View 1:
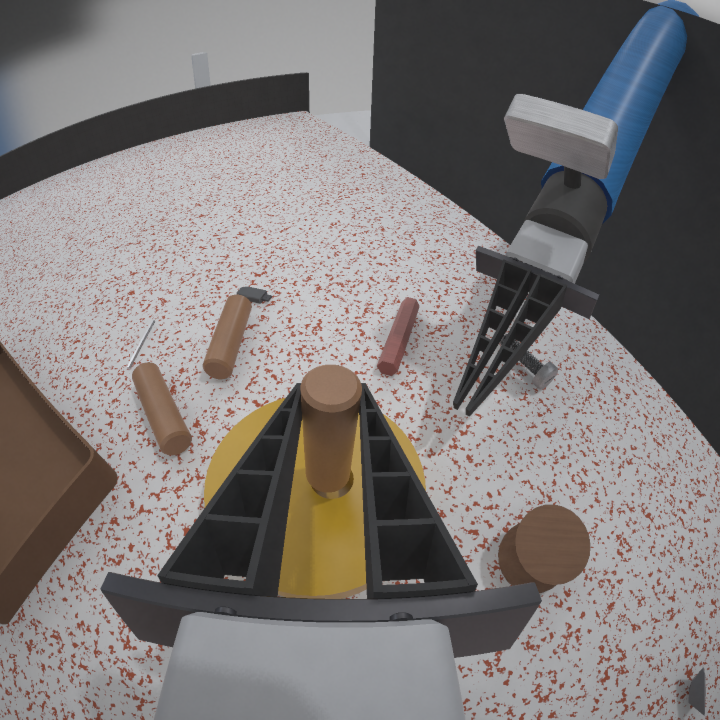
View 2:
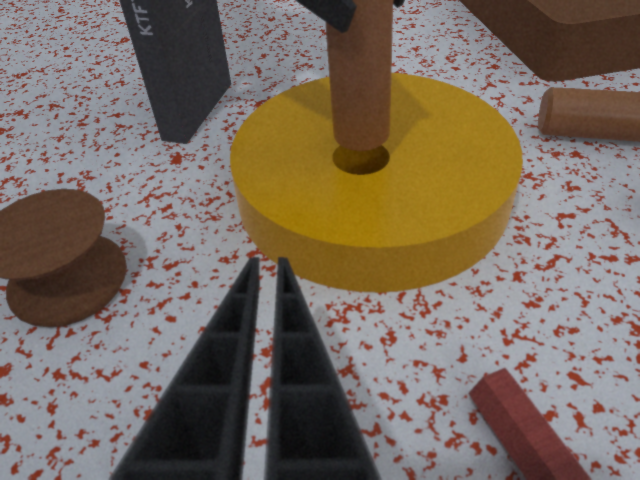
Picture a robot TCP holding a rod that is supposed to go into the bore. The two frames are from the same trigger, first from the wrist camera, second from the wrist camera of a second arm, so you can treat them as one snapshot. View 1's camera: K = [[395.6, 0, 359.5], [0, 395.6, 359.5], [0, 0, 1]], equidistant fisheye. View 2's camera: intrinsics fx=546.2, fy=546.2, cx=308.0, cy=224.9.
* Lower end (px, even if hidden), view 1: (327, 474)
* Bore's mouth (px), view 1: (331, 478)
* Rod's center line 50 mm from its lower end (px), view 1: (329, 423)
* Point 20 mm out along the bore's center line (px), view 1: (330, 462)
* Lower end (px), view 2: (361, 136)
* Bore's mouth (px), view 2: (360, 156)
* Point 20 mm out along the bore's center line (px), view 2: (361, 117)
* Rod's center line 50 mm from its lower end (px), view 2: (358, 23)
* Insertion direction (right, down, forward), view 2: [0.06, 0.72, 0.70]
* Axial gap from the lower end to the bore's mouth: 9 mm
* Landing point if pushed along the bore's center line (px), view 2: (361, 153)
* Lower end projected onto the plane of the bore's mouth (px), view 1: (328, 481)
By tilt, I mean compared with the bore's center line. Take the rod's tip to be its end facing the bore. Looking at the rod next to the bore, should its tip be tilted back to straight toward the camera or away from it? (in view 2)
Its tip should be tilted back toward the camera.
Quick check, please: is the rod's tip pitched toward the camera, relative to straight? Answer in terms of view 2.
No
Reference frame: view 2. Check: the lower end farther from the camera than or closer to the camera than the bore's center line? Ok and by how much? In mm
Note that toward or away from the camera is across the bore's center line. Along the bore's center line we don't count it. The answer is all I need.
Farther, 2 mm
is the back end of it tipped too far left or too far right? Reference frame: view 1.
right
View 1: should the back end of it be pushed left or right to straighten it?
left
